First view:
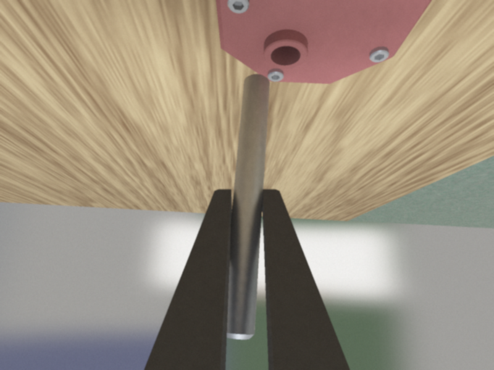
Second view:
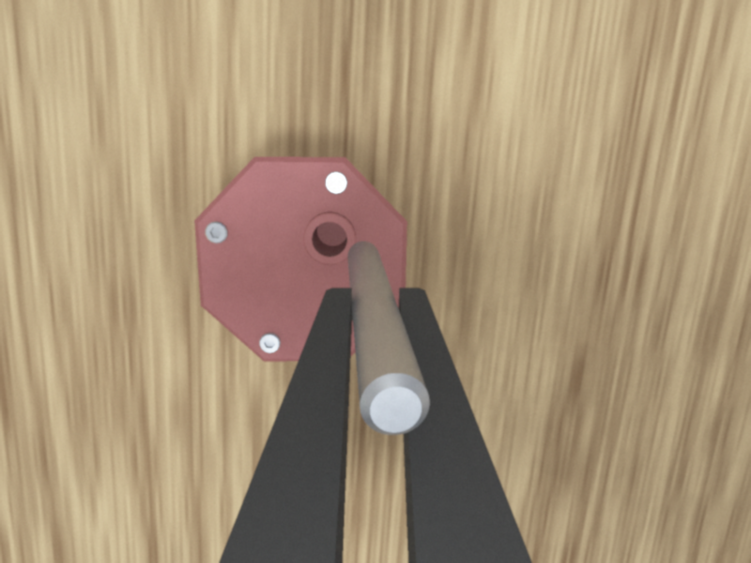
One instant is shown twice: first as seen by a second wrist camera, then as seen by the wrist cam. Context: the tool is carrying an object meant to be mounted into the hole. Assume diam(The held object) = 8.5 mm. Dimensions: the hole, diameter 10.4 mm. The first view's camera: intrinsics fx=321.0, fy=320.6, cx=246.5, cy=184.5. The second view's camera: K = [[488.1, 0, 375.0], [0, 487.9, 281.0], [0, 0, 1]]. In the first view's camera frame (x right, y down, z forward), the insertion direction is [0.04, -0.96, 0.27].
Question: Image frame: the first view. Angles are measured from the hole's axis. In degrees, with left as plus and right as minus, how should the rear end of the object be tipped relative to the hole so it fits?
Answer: -2°
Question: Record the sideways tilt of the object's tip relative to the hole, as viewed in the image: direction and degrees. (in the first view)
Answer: Right, 2°
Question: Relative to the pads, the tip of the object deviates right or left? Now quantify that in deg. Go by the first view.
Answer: 4 degrees right
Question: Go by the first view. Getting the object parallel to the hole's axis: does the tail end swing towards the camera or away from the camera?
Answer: Away
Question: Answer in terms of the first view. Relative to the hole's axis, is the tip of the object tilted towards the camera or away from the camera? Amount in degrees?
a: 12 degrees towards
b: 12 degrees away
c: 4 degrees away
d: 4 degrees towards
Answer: c
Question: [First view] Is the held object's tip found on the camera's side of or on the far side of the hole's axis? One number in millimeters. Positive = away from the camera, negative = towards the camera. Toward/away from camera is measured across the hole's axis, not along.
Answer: -3
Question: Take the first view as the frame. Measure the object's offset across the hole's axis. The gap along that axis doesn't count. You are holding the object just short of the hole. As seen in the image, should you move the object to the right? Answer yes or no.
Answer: Yes
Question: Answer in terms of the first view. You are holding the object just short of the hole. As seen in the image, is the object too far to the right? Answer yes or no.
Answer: No
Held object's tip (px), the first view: (257, 80)
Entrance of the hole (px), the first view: (285, 56)
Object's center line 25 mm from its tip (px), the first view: (251, 147)
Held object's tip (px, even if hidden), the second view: (363, 255)
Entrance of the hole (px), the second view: (329, 239)
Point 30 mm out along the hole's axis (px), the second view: (323, 257)
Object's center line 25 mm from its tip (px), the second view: (368, 282)
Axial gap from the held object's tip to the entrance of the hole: 12 mm
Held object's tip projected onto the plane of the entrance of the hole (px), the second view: (362, 248)
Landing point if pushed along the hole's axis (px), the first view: (258, 49)
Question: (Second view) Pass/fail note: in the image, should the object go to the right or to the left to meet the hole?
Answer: To the left
